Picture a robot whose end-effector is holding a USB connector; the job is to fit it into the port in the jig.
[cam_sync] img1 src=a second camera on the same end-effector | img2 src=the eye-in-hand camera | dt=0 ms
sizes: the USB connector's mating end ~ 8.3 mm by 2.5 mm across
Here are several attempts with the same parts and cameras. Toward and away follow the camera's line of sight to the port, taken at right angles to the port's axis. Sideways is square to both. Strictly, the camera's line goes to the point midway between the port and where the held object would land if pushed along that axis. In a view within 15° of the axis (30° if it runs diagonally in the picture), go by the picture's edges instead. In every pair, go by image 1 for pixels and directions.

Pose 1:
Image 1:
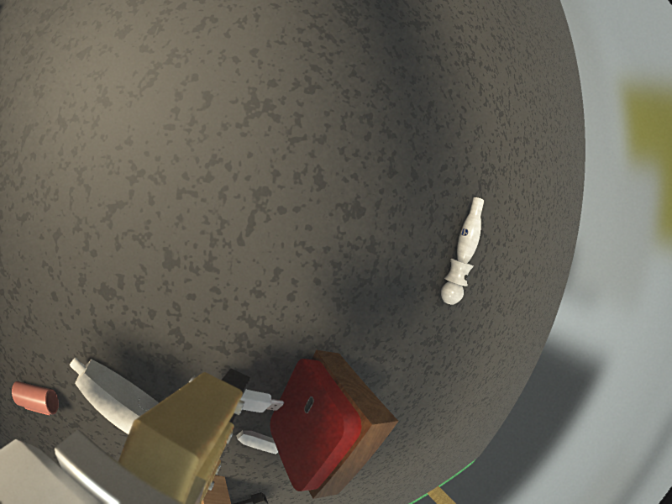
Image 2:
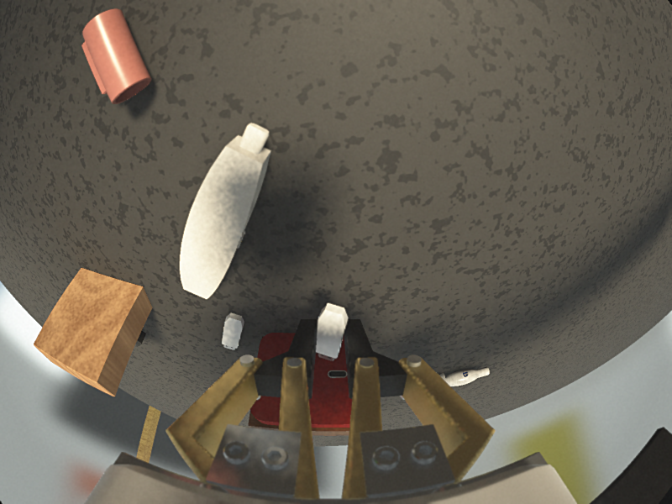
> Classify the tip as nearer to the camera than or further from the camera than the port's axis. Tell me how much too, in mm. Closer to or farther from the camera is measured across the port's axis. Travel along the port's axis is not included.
7 mm further
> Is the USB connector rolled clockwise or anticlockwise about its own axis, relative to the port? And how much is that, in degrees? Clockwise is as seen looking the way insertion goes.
18° clockwise
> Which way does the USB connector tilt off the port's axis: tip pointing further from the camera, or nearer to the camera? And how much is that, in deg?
4° further
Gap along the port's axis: 12 mm

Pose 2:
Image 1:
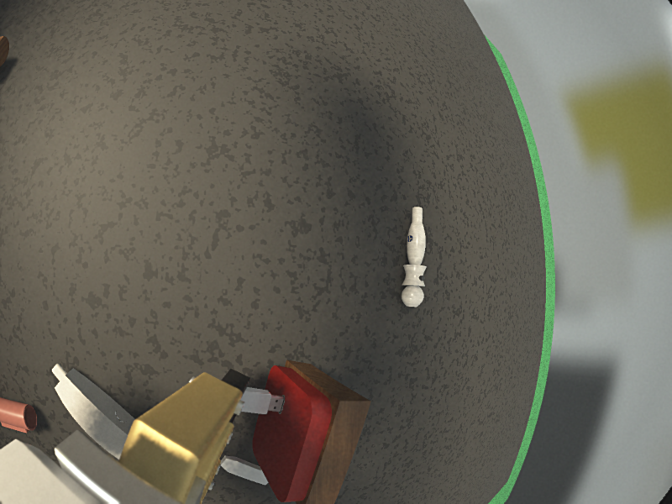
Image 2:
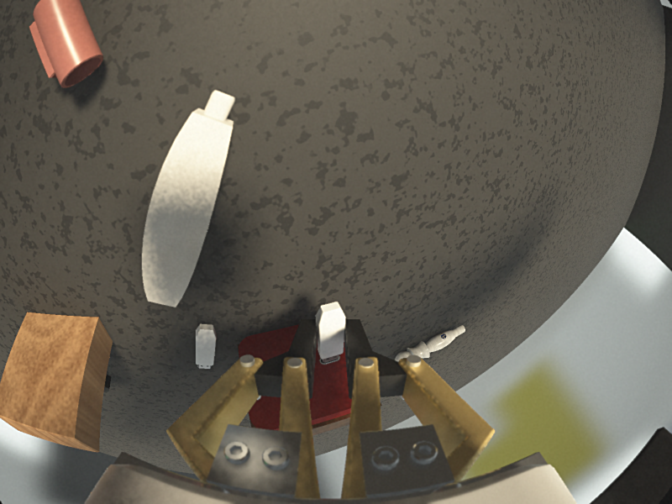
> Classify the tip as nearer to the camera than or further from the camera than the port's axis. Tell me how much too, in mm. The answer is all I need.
0 mm
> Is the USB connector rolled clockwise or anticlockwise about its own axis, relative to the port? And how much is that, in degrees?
0°
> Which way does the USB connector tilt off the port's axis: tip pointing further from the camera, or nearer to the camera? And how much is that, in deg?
0°
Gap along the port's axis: 0 mm

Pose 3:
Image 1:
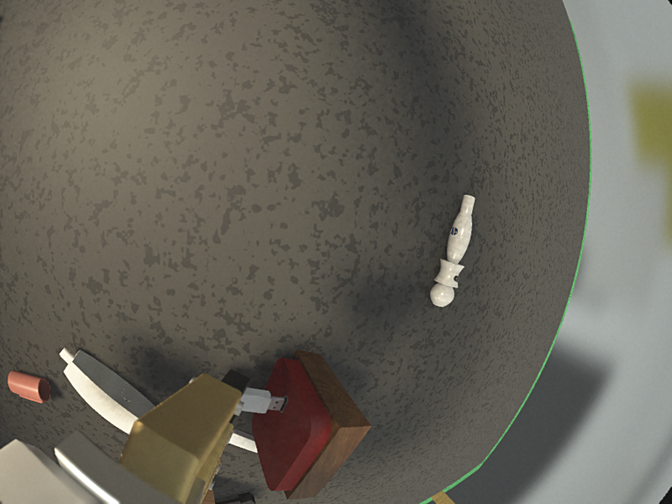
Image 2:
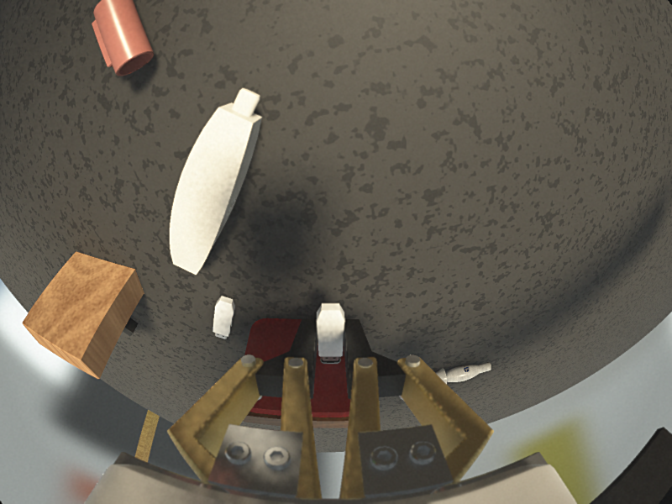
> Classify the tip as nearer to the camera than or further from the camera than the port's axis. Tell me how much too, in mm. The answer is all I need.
0 mm
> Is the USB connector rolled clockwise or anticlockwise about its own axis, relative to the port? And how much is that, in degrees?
0°
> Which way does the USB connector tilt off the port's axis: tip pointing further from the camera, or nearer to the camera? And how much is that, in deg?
0°
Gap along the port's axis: 1 mm

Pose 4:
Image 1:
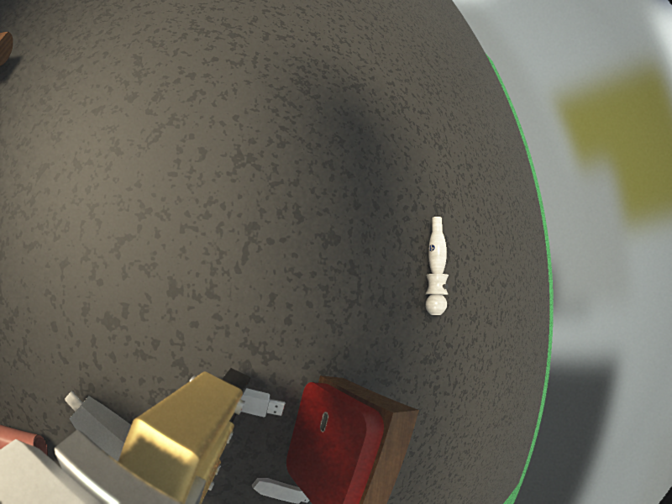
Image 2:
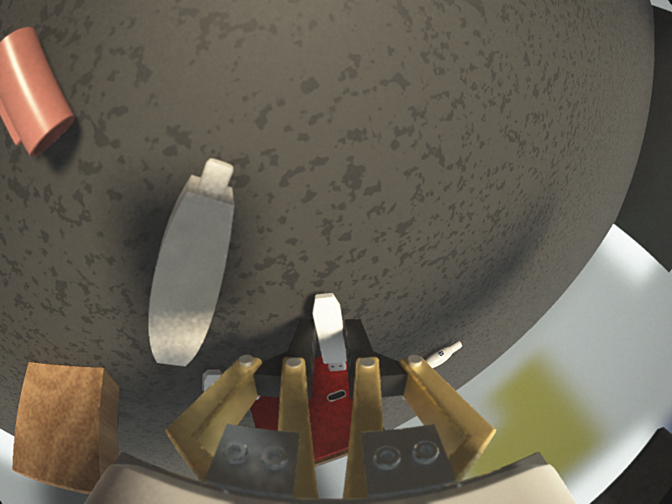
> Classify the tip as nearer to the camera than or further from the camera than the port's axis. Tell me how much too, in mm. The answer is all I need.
5 mm further
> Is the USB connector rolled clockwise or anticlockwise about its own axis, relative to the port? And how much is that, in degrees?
22° clockwise
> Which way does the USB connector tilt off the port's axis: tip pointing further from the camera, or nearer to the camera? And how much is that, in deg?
18° nearer
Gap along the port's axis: 18 mm
